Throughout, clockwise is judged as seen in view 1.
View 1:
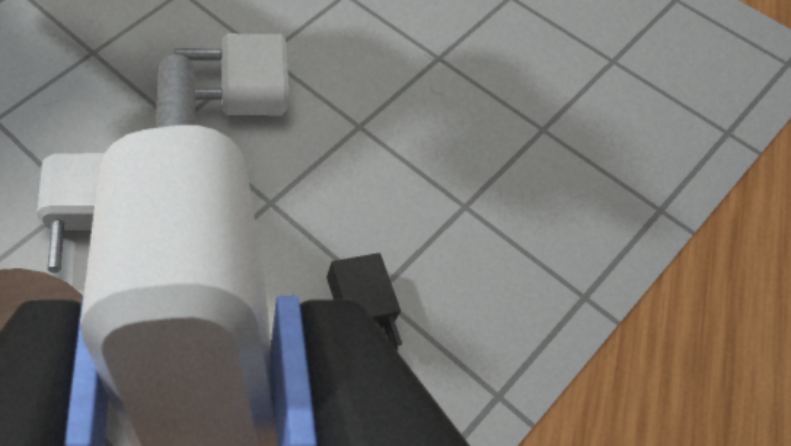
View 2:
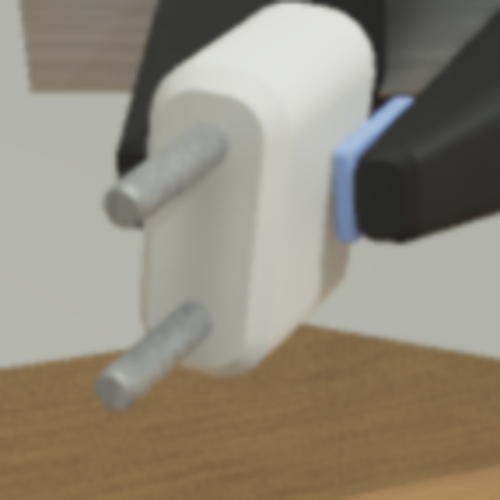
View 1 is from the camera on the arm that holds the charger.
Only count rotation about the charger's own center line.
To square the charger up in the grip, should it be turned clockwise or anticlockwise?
clockwise
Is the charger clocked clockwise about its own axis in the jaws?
no
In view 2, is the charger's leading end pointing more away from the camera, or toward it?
toward
